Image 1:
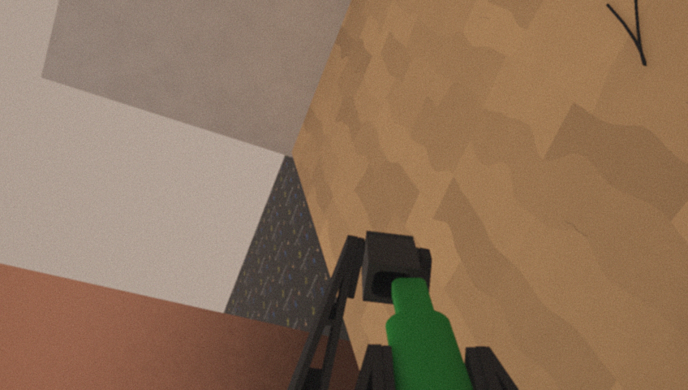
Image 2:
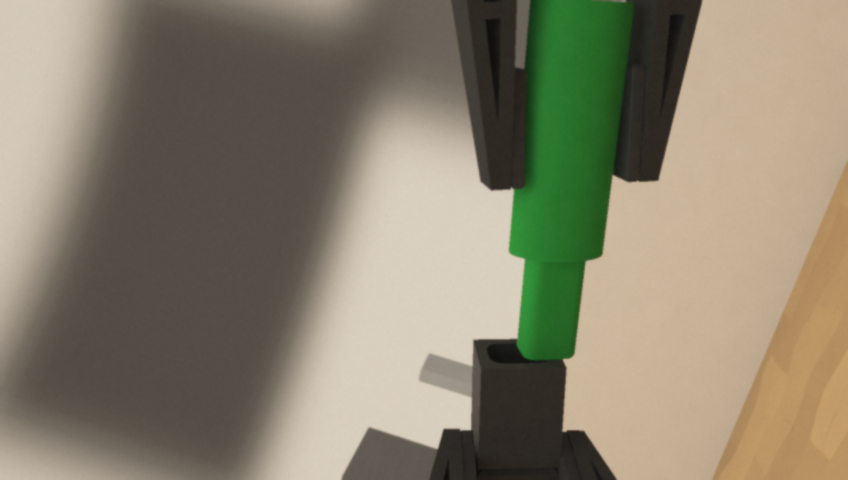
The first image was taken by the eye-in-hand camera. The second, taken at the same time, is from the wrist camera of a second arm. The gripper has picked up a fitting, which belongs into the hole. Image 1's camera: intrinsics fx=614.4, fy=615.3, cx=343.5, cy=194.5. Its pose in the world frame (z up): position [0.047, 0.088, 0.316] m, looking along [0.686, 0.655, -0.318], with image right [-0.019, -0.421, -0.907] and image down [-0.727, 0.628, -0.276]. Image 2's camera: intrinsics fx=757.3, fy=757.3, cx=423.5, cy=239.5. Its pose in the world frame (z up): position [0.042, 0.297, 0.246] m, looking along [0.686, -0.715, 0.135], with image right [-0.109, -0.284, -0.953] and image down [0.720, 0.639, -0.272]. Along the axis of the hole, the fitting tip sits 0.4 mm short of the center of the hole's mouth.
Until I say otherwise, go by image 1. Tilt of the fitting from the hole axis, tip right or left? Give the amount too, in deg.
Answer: left, 2°

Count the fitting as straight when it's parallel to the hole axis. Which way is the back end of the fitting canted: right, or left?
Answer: It's canted right.

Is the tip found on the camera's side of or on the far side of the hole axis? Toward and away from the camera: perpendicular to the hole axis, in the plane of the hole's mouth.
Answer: far side

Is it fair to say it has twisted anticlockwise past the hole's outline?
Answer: Yes

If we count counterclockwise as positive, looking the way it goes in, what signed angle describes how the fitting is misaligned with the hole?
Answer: 7°

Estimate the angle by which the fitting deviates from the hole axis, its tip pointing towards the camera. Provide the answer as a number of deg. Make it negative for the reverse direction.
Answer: 2

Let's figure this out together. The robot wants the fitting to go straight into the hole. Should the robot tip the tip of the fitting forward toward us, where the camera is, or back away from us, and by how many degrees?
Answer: Back away from us, 2 degrees.

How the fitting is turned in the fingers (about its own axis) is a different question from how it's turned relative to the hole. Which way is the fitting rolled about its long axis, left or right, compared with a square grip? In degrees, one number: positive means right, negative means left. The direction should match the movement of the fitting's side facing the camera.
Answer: 0
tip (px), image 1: (408, 288)
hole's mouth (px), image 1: (391, 285)
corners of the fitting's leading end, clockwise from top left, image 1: (392, 278), (425, 277), (424, 298), (391, 298)
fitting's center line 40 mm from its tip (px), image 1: (431, 381)
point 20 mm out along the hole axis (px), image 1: (396, 323)
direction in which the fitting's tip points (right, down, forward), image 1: [-0.03, -0.36, 0.93]
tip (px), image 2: (545, 351)
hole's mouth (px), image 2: (518, 353)
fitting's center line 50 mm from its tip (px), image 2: (576, 60)
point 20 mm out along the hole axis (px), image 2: (522, 244)
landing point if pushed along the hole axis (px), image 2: (545, 353)
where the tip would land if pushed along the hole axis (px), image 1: (408, 287)

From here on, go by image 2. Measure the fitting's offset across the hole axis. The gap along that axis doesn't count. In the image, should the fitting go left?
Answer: Yes

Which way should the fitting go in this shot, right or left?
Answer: It should go left.
